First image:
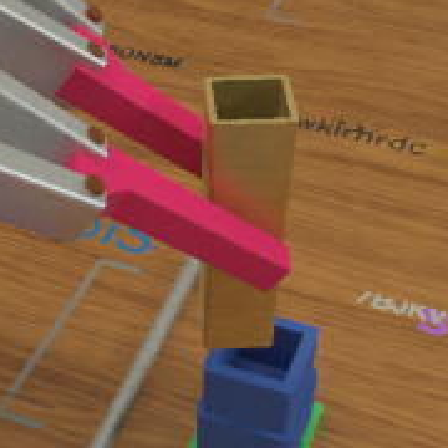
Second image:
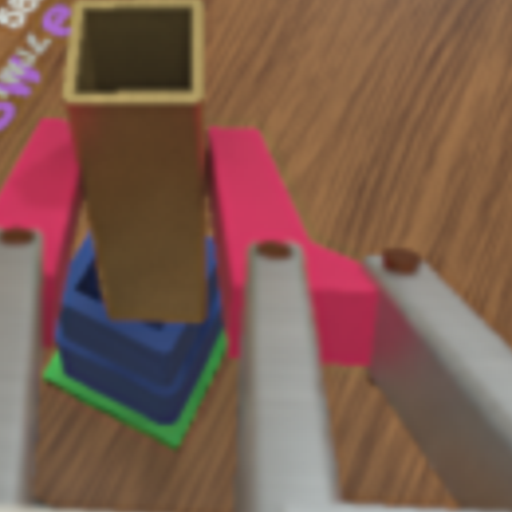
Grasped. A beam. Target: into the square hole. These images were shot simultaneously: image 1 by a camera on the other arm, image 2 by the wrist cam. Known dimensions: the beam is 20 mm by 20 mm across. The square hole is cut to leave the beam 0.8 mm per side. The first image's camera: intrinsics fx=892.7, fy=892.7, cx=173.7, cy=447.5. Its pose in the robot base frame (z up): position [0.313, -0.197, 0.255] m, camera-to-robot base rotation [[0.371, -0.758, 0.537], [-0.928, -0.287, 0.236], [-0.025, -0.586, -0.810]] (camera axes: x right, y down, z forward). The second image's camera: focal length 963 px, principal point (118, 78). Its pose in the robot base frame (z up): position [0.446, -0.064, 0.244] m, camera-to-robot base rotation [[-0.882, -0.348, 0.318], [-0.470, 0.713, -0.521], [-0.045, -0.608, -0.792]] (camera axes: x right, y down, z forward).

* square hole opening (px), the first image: (261, 347)
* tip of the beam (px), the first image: (234, 323)
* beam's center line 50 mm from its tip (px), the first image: (244, 178)
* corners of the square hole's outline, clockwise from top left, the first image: (239, 315), (304, 332), (283, 382), (216, 363)
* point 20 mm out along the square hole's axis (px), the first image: (264, 301)
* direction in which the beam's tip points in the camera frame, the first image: [0.00, 0.61, 0.79]
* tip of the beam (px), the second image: (158, 276)
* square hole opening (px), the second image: (139, 270)
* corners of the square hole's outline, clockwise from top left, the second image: (119, 213), (203, 250), (160, 331), (73, 289)
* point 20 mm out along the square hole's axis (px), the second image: (136, 226)
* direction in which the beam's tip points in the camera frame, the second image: [0.08, 0.63, 0.77]
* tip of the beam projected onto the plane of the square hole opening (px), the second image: (158, 309)
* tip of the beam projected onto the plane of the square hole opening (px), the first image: (232, 360)
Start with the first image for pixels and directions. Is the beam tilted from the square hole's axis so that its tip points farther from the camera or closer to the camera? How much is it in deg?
closer, 2°
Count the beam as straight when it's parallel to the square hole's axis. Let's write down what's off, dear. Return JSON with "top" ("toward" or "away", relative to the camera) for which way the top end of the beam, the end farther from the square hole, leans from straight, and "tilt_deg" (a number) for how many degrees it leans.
{"top": "away", "tilt_deg": 2}
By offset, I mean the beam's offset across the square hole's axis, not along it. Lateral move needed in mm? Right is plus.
8.4 mm
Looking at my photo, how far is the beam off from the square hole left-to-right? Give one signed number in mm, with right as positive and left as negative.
-8.4 mm
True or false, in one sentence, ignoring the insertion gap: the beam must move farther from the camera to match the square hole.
True, it must move farther from the camera.
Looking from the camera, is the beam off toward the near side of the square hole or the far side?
Near side
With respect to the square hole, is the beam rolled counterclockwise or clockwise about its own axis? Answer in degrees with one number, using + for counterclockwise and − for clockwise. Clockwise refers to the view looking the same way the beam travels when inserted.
25
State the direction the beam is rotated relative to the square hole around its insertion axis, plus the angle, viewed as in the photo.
counterclockwise, 25°
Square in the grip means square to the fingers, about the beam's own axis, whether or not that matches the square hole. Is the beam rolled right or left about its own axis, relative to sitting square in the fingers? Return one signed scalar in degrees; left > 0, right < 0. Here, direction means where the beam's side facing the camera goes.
0
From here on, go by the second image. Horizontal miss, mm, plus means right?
4.0 mm
